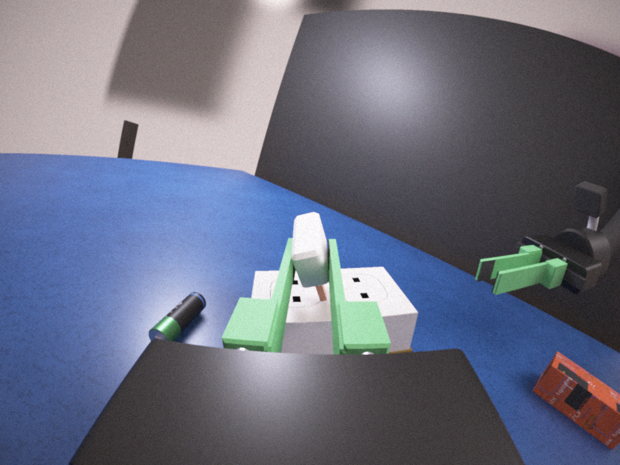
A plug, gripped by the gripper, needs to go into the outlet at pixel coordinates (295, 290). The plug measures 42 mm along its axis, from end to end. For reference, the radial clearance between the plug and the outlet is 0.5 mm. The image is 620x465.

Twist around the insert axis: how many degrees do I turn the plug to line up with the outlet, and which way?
8°, counterclockwise
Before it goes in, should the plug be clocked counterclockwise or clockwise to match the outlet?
counterclockwise
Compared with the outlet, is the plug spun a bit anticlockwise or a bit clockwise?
clockwise
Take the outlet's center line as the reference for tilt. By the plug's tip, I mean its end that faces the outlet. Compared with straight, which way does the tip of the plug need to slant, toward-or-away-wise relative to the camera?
Toward the camera
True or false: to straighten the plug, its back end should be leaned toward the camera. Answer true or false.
false
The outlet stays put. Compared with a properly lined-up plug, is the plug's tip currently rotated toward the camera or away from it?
The tip is rotated 15° away from the camera.
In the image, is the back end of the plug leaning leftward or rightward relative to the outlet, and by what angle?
Leftward, 16°
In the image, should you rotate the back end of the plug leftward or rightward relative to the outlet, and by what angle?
Rightward, 16°
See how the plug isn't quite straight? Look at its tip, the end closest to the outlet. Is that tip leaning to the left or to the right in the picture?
Right
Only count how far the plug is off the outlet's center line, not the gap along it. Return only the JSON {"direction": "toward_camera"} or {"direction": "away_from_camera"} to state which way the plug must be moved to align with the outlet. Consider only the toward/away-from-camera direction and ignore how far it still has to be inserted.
{"direction": "away_from_camera"}
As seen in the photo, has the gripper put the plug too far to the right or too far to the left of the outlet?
It has put it too far to the right.
